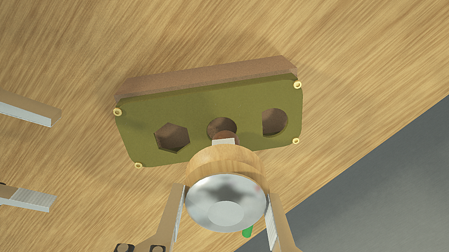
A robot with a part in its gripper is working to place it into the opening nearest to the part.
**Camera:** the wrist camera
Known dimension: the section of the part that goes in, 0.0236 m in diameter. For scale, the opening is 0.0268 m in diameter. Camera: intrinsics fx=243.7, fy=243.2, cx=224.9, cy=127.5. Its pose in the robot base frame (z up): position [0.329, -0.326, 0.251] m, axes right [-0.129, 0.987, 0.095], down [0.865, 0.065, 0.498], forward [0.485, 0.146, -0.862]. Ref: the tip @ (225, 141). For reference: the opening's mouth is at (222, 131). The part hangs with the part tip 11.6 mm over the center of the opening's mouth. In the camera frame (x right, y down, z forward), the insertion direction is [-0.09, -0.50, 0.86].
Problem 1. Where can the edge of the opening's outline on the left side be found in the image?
(207, 133)
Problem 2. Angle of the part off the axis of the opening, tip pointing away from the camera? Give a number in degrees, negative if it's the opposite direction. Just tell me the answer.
1
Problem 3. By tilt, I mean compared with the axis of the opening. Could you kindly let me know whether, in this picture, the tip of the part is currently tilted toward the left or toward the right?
The tip is tilted toward the right.
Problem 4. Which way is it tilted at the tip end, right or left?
right
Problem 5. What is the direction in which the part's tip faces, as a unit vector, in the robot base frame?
[-0.01, 0.09, -1.00]
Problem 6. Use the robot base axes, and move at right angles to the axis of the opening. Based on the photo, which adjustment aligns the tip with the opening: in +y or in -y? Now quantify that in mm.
-y, 2.3 mm
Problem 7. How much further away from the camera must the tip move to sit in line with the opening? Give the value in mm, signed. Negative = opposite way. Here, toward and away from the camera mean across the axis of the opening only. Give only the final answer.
-4.0
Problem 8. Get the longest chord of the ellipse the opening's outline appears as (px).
30 px
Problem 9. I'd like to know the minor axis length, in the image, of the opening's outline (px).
26 px
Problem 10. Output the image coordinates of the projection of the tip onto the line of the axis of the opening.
(223, 138)
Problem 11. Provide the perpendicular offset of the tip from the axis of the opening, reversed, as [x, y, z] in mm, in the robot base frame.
[-3.5, -2.3, 0.0]
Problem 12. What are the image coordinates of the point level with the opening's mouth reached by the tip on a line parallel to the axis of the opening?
(224, 134)
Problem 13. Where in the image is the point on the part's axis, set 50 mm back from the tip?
(225, 181)
